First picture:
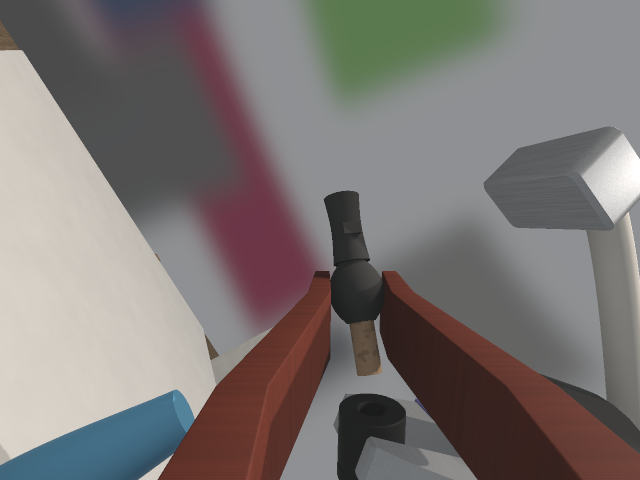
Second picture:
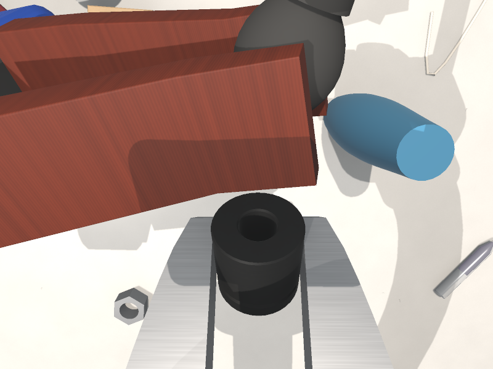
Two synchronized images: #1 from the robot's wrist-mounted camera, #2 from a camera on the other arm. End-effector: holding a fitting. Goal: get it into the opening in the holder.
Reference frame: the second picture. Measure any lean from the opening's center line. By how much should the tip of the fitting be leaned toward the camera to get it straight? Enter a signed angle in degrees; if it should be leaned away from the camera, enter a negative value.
-5°
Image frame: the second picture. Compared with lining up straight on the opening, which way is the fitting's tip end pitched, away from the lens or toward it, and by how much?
Toward the lens, 5°
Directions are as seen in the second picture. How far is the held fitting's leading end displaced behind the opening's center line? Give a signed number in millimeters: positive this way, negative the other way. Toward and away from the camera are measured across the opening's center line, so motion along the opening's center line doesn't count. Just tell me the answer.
2.8
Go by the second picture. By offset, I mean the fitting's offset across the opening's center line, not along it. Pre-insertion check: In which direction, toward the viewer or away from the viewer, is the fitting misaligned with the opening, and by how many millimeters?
Away from the viewer, 2.8 mm
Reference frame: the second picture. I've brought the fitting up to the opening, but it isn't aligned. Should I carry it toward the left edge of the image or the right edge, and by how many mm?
The right edge, 3.7 mm
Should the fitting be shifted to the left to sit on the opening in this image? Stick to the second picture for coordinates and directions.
No
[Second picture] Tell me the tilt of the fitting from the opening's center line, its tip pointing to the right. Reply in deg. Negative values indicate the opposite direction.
-20
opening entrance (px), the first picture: x=372, y=408
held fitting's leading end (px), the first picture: x=369, y=374
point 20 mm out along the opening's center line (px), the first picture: x=374, y=350
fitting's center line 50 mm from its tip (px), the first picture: x=346, y=226
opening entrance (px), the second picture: x=257, y=224
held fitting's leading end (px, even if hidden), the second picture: x=240, y=174
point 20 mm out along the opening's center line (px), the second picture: x=257, y=159
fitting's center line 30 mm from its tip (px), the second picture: x=295, y=41
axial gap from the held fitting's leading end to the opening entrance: 13.6 mm
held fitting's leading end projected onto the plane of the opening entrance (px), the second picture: x=242, y=216
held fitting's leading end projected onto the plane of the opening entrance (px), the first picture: x=368, y=414
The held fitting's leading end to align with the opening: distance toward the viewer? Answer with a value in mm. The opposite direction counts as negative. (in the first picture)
-4.5
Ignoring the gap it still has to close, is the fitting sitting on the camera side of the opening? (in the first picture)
Yes
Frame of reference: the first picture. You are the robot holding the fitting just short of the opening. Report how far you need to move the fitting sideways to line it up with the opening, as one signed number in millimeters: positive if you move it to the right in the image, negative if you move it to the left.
+1.2 mm
